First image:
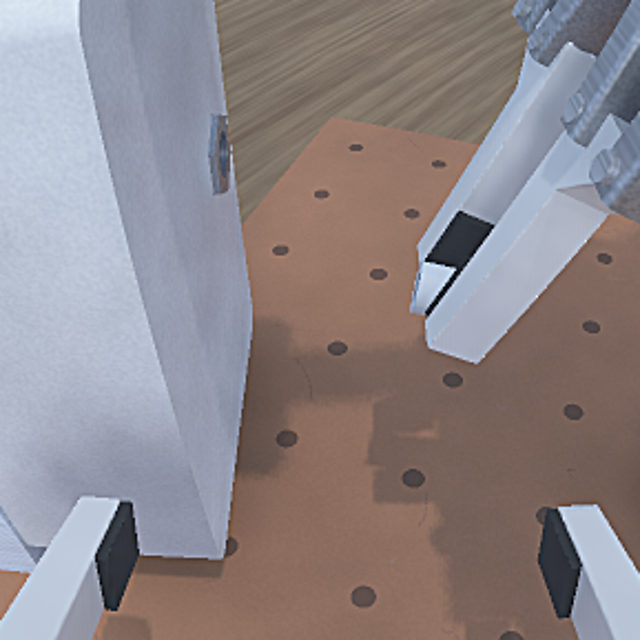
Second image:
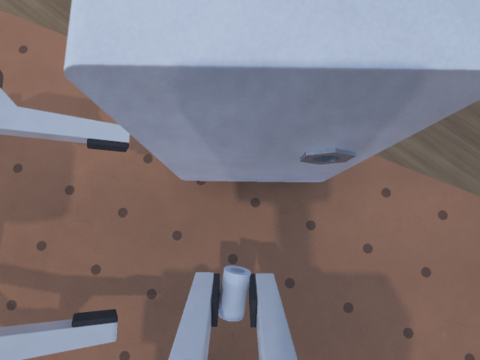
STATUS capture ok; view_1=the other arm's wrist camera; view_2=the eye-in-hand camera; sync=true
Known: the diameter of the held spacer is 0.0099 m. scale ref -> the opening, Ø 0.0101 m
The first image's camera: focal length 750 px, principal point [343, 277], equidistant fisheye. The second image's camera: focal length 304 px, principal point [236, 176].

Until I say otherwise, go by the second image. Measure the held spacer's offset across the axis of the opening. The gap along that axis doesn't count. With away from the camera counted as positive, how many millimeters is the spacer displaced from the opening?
6.3 mm

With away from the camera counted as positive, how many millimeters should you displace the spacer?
-6.3 mm

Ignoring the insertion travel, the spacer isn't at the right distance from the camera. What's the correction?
Bring it closer to the camera.

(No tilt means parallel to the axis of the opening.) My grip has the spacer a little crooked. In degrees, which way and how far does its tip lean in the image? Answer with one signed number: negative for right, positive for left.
-10°

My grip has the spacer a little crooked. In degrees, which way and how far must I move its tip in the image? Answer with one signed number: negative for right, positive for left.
10°

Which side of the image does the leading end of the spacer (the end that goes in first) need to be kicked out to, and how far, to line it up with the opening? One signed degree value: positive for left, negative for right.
10°

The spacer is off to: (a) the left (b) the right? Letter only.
a

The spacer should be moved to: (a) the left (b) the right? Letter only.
b

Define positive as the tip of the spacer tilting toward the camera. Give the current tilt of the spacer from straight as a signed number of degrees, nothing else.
9

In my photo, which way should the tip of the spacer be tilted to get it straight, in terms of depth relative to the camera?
Away from the camera
